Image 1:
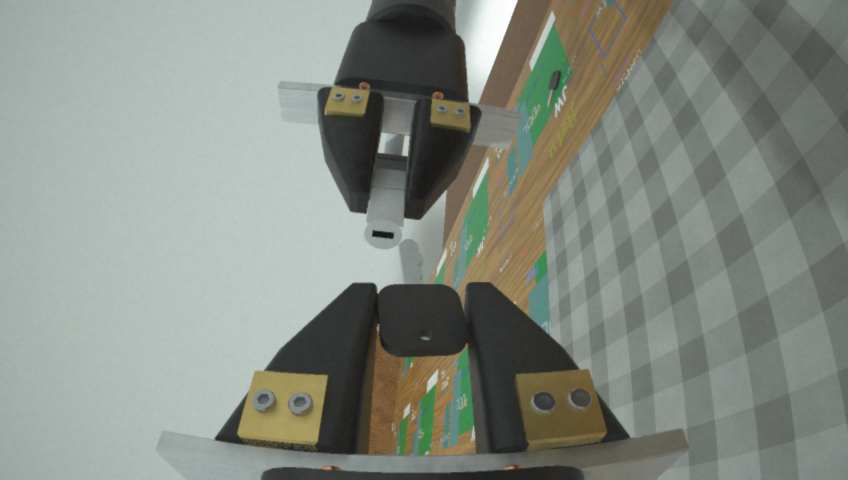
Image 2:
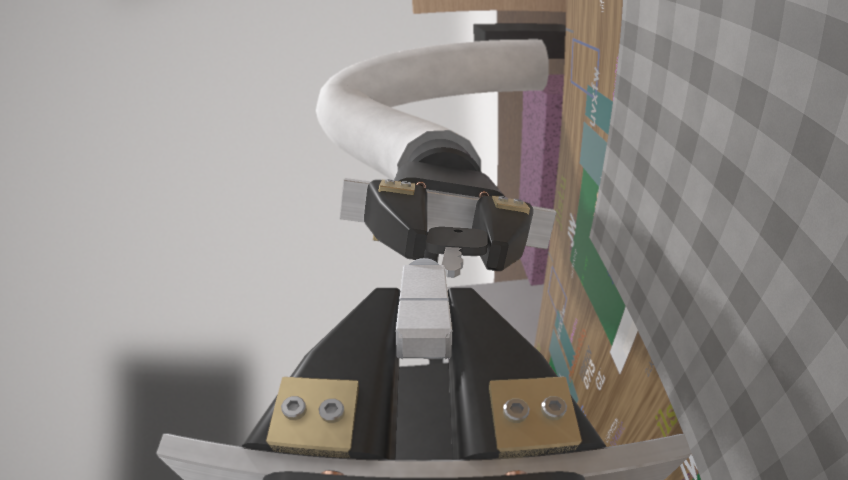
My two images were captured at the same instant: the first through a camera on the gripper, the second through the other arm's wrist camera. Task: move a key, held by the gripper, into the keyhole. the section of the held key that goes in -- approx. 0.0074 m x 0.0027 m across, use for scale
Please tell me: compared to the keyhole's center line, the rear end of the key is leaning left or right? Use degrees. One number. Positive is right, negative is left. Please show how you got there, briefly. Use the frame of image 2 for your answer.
Leading end at (451, 274)
30 mm back along its center line: (456, 244)
If it were straight, that would be at (446, 244)
The difference has a component of 9.6 px right
At about 2.48 px/mm, that's 9.6 / 2.48 = 3.9 mm
Its rear end leans asin(3.9 / 30) = 7° that way, so its leading end points left
Answer: 7

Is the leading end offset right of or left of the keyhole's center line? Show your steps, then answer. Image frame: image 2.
Leading end at (451, 274), keyhole at (424, 277)
Gap along the axis ≈ 2.4 mm
Pushed straight in, it lands at (451, 276)
Its miss has a component of 27.4 px right
Scale that way ≈ 3.03 px/mm
Offset = 27.4 / 3.03 = 9.0 mm
Answer: right

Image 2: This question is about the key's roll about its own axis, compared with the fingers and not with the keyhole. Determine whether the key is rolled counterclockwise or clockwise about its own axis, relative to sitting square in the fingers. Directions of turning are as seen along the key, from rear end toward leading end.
clockwise

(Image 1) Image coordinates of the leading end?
(408, 241)

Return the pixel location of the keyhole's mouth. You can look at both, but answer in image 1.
(383, 234)

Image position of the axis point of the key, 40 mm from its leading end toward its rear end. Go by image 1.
(423, 329)

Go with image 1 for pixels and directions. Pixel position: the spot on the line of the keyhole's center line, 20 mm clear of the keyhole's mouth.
(378, 272)

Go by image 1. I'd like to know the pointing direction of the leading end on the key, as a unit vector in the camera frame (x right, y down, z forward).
[-0.14, -0.62, 0.77]

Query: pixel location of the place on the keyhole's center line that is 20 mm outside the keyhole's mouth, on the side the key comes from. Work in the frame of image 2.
(424, 255)

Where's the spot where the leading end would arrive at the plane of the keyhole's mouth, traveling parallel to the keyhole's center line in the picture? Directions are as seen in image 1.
(408, 237)

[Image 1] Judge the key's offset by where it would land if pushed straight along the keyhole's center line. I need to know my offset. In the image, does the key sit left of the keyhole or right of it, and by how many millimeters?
Right of it, 9.1 mm

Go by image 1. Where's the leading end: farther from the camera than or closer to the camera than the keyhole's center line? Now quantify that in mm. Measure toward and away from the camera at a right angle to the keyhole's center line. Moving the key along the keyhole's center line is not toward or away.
farther, 0.5 mm
